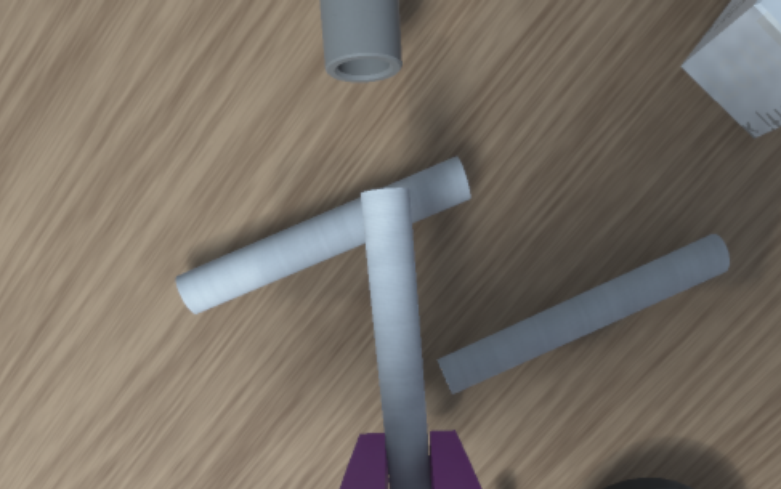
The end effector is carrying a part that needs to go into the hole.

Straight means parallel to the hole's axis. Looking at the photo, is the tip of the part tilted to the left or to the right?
To the left.

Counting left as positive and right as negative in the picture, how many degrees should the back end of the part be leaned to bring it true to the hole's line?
2°

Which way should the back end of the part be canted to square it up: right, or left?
It should be canted left.

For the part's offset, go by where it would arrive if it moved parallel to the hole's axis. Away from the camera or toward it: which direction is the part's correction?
Away from the camera.

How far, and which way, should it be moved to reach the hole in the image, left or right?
3 mm left

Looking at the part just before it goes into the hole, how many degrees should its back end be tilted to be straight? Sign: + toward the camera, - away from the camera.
+3°

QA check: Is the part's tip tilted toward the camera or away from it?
The tip is tilted 3° toward the camera.

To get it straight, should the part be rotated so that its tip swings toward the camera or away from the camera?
Away from the camera
